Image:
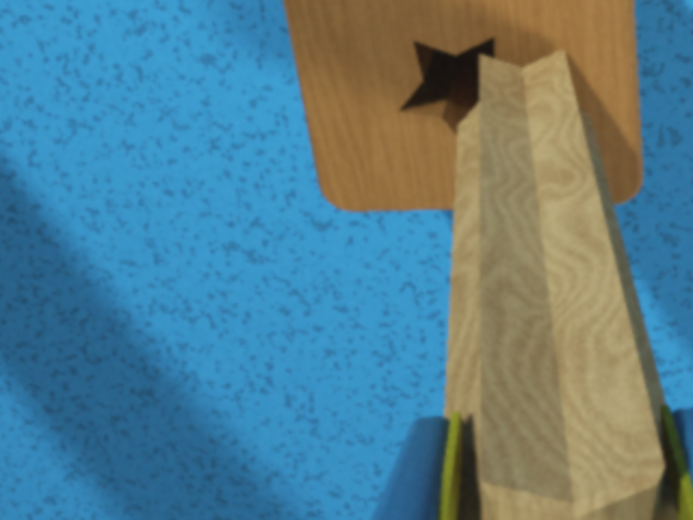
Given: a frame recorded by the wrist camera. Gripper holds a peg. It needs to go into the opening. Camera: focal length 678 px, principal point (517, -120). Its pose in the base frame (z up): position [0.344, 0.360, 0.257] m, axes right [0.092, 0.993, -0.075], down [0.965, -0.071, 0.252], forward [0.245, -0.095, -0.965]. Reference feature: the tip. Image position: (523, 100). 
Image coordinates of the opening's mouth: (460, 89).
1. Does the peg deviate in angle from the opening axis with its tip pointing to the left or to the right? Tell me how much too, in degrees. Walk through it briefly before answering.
Tip at (523, 100)
50 mm back along its center line: (536, 219)
If it were straight, that would be at (509, 217)
The difference has a component of 26.9 px to the right
At about 4.15 px/mm, that's 26.9 / 4.15 = 6.5 mm
Its tail end leans asin(6.5 / 50) = 7° that way, so its tip points to the left
=> Left, 7 degrees
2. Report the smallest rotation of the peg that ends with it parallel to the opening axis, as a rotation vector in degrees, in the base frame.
[7, -1, 0]
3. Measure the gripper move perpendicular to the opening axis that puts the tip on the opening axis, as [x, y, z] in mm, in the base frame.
[-3.1, -20.2, 0.0]
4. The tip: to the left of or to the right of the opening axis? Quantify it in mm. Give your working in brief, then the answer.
Tip at (523, 100), opening at (460, 89)
Gap along the axis ≈ 2.7 mm
Pushed straight in, it lands at (524, 95)
Its miss has a component of 63.8 px to the right
Scale that way ≈ 3.15 px/mm
Offset = 63.8 / 3.15 = 20.3 mm
=> Right, 20.3 mm
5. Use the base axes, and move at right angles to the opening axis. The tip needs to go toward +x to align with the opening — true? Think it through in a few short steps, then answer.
Move to the right ≈ -20.2 mm, along [0.27, 0.96, 0.00]
Move away from the viewer ≈ 2.6 mm, along [0.96, -0.27, 0.00]
x: -20.2 × 0.27 + 2.6 × 0.96 = -3.0 mm
=> No
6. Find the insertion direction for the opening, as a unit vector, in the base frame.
[0.00, 0.00, -1.00]
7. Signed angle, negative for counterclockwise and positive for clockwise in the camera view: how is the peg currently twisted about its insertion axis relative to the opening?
3°
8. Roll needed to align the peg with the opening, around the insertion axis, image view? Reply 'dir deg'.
ccw 3
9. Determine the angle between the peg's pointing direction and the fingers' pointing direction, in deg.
18 degrees
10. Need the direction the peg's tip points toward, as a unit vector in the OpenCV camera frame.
[-0.06, -0.26, 0.96]
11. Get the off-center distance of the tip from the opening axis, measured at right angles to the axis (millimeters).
20.4 mm
